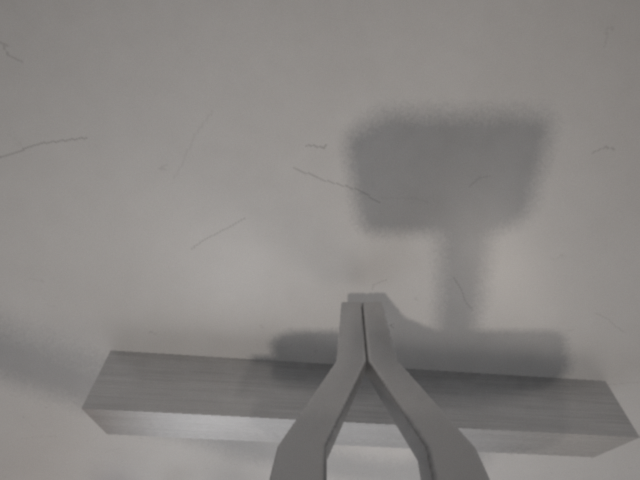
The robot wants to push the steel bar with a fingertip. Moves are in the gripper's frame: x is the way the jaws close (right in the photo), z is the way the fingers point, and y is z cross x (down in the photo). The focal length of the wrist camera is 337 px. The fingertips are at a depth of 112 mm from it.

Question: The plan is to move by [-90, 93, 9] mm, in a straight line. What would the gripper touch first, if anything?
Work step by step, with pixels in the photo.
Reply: Path of the gripper's tip: [361, 310] to [187, 396]
Height above the table: 8 mm to -1 mm
After 61 mm, a finger hits the steel bar at [228, 416].
Answer: The steel bar

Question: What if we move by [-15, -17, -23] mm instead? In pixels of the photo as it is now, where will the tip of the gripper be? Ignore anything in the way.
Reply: [309, 349]
